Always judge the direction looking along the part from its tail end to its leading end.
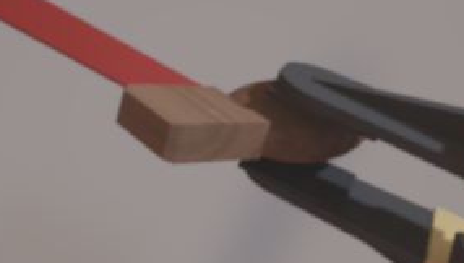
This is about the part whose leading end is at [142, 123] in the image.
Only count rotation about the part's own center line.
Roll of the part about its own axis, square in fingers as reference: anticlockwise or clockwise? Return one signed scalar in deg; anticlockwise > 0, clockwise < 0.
-6

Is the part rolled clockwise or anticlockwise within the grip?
clockwise
